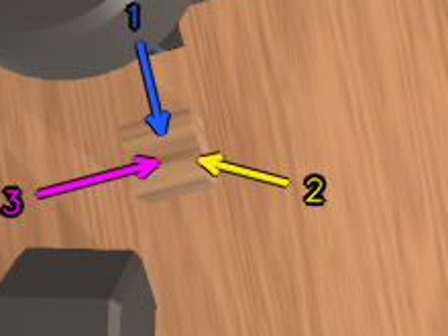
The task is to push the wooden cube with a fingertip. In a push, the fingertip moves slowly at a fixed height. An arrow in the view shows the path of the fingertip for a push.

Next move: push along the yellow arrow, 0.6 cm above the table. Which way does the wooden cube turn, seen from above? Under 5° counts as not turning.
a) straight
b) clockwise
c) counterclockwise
a
